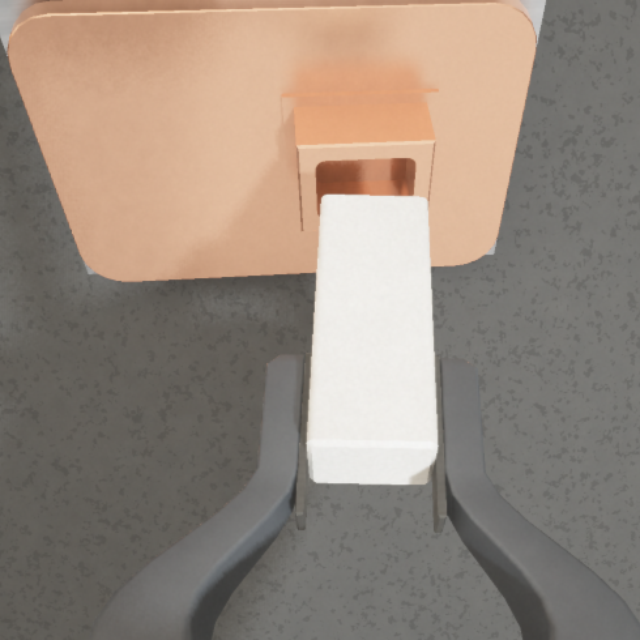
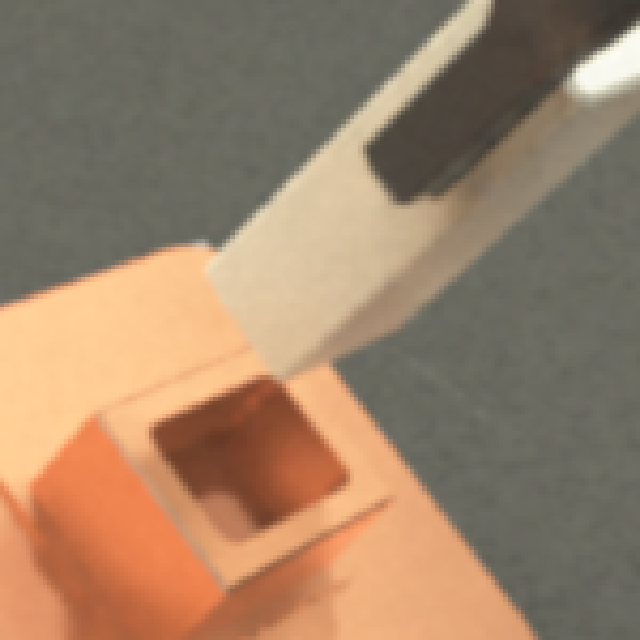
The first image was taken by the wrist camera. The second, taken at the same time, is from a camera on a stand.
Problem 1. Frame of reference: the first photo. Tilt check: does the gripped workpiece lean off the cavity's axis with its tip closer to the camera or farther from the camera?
Closer
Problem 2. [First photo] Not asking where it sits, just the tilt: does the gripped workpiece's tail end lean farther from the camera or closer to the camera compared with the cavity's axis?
Farther
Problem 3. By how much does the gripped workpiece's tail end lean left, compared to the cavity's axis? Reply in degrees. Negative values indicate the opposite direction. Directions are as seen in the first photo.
6
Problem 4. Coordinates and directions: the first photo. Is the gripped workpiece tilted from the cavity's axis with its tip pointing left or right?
Right
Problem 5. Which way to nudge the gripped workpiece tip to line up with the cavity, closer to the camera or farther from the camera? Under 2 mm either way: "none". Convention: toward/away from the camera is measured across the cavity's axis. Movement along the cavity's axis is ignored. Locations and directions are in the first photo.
Farther
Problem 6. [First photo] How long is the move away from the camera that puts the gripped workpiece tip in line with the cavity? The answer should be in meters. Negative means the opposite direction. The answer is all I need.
0.006
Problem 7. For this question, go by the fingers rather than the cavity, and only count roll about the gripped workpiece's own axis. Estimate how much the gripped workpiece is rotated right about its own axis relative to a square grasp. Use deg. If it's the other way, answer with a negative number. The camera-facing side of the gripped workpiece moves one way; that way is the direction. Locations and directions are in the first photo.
0
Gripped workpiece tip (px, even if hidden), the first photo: (373, 220)
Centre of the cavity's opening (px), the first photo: (365, 189)
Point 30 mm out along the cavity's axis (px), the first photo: (382, 314)
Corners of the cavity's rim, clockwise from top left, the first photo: (315, 161), (416, 157), (411, 215), (317, 219)
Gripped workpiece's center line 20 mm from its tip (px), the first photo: (372, 319)
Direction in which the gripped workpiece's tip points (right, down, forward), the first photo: [0.01, -0.84, 0.54]
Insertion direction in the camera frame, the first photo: [-0.09, -0.79, 0.60]
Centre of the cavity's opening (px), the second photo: (252, 455)
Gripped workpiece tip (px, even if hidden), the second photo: (303, 299)
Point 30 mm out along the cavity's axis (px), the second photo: (445, 252)
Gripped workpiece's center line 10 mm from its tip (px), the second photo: (365, 240)
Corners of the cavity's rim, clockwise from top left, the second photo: (140, 428), (272, 369), (357, 481), (230, 549)
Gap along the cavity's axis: 0.015 m
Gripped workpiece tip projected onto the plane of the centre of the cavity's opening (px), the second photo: (209, 401)
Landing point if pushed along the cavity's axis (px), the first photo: (365, 160)
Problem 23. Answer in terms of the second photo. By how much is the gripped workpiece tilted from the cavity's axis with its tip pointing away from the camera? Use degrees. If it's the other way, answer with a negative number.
7
